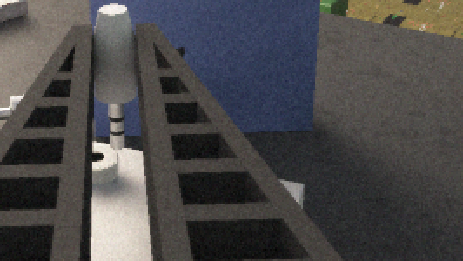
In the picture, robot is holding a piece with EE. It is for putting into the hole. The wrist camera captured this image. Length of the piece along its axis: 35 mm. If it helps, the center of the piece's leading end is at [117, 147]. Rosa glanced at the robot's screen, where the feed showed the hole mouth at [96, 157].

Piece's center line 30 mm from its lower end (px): [113, 30]
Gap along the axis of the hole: 1 mm
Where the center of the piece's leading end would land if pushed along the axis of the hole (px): [117, 151]
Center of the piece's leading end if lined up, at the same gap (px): [95, 152]

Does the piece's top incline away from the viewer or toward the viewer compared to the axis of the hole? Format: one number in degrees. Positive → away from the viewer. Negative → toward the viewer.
0

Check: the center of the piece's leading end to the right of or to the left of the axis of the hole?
Right

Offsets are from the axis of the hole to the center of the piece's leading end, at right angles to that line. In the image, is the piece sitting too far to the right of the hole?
Yes

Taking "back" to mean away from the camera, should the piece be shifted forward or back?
forward

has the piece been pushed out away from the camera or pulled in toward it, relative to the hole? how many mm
pushed out away from the camera, 2 mm

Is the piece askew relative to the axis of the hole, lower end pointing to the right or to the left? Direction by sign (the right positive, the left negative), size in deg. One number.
0
